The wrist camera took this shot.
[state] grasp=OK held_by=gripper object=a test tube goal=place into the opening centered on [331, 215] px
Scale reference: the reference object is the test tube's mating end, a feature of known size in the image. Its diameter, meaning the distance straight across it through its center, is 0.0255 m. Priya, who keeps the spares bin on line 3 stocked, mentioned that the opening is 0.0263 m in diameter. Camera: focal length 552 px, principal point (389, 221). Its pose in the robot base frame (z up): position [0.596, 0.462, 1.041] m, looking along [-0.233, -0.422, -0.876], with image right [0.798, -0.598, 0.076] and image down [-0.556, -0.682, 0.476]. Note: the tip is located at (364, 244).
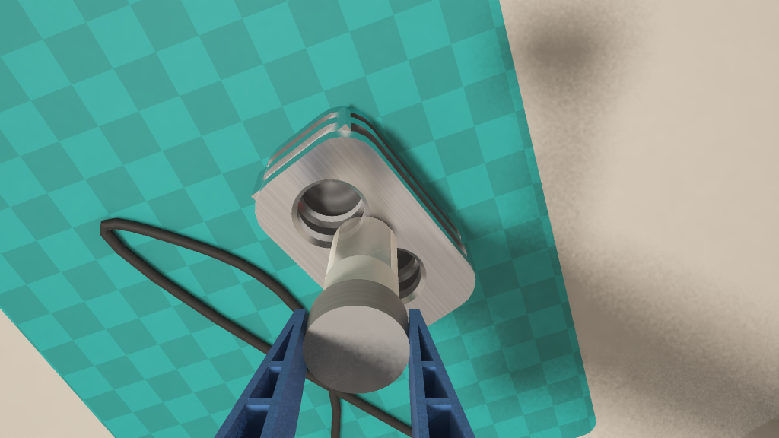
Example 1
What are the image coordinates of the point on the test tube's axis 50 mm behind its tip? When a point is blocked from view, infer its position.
(359, 315)
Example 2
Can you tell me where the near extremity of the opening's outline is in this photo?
(329, 184)
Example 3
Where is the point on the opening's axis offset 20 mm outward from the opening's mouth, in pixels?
(330, 241)
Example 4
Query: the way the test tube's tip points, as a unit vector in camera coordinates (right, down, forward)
[-0.01, -0.40, 0.91]
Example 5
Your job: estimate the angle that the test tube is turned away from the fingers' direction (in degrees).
0.0°
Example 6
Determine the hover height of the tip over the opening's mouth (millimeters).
1 mm
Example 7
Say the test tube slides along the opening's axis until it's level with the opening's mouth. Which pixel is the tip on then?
(364, 243)
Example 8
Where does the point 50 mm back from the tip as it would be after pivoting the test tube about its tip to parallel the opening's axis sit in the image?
(370, 325)
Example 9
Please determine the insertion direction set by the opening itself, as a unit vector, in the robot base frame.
[0.00, 0.00, -1.00]
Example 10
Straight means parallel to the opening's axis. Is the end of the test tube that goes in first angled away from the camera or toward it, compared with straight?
away
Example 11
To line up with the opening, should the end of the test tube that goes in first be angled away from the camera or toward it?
toward
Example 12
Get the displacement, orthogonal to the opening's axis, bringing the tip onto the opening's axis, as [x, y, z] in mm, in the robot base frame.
[-2.2, 18.2, 0.0]
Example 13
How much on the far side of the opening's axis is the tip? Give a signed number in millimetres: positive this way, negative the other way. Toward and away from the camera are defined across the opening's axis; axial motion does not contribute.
+13
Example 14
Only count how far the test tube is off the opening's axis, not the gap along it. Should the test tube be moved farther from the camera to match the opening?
No
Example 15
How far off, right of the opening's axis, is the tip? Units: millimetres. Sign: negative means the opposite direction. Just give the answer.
+13
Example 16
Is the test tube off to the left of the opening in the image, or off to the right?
It's off to the right.
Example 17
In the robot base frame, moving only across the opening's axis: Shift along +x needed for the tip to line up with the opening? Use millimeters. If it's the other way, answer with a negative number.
-2
